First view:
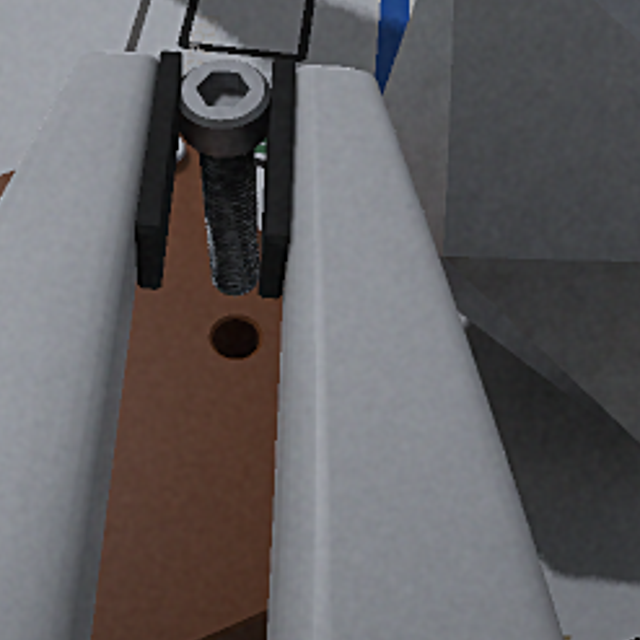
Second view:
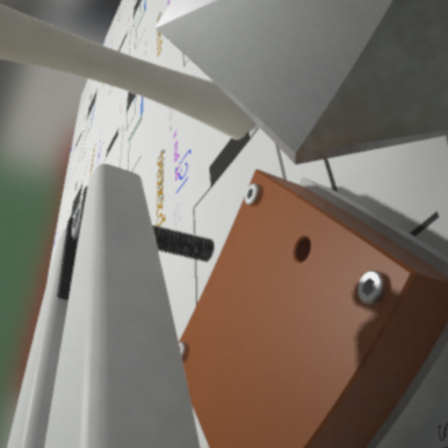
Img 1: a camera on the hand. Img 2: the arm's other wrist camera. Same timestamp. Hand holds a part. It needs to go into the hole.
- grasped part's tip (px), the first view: (235, 276)
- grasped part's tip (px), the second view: (209, 250)
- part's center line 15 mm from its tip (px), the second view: (121, 229)
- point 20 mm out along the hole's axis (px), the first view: (239, 220)
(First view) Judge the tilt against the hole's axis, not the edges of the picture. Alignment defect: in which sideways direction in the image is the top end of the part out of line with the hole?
Left
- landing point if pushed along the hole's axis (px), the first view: (232, 395)
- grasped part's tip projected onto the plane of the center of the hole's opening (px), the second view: (309, 277)
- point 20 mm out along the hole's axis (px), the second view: (212, 222)
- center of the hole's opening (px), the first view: (236, 337)
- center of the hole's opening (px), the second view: (302, 249)
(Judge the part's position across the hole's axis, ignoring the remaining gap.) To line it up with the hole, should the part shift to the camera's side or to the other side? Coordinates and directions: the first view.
the other side
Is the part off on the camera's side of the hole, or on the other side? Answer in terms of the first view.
the camera's side
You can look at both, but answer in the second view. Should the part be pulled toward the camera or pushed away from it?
pushed
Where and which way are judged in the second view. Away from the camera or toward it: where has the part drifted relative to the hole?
Toward it
